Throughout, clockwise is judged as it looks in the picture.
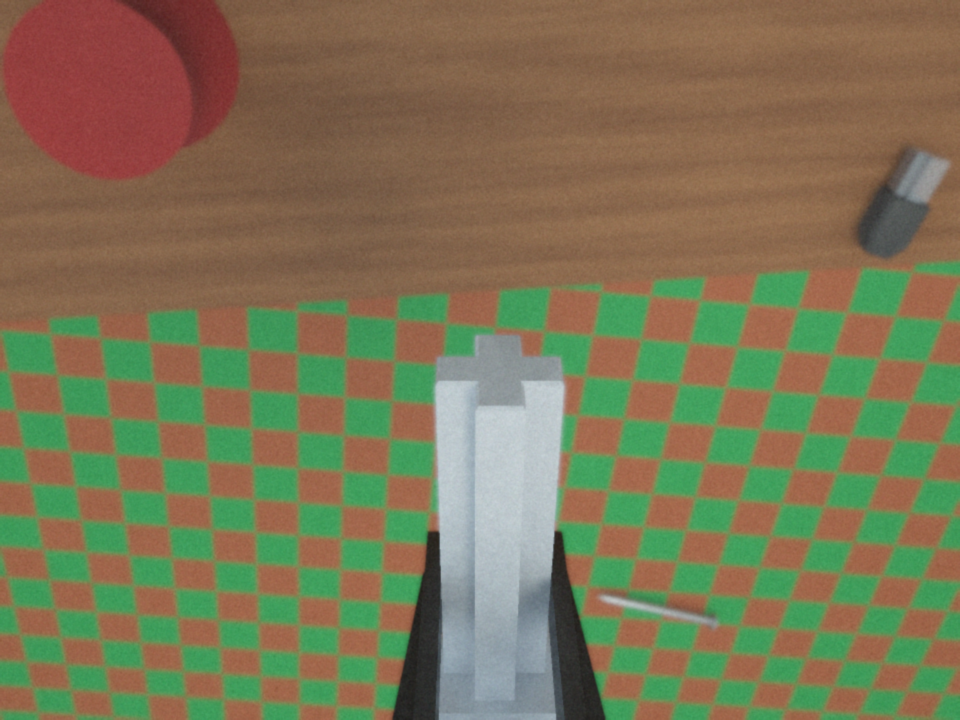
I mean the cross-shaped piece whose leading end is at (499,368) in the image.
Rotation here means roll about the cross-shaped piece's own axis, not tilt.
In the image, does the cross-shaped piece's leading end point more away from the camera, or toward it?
toward
